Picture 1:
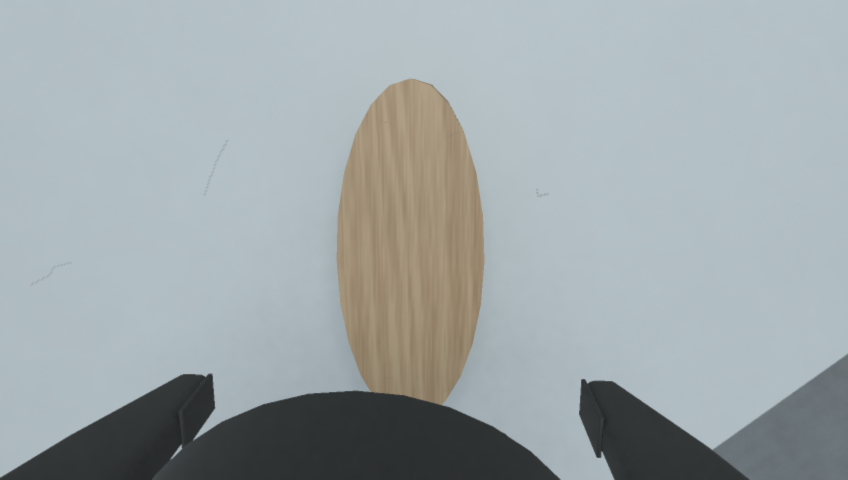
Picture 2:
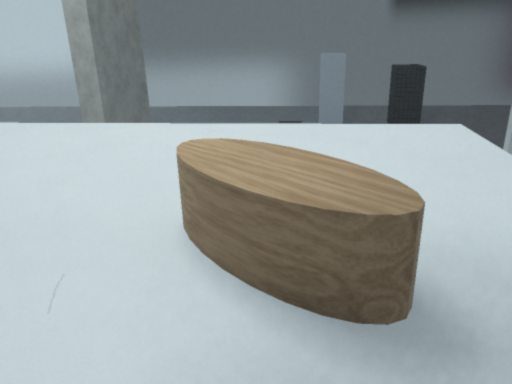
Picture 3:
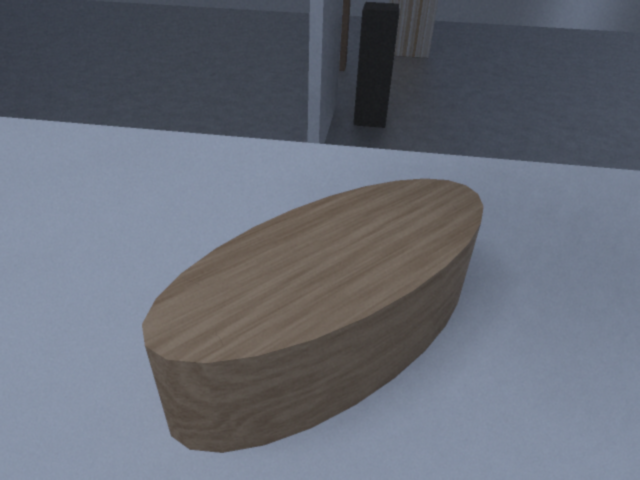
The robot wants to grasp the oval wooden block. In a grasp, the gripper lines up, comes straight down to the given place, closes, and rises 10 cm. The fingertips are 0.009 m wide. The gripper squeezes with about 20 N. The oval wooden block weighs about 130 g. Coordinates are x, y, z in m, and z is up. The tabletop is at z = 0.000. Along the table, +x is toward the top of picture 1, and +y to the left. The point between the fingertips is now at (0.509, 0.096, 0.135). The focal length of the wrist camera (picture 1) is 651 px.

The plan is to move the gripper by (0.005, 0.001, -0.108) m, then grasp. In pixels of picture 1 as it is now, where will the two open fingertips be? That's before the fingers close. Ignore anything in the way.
(305, 250) and (520, 252)

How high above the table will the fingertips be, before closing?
0.027 m

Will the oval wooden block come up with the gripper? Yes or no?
Yes

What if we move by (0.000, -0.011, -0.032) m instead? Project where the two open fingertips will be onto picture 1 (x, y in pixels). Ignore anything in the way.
(294, 337) and (597, 341)
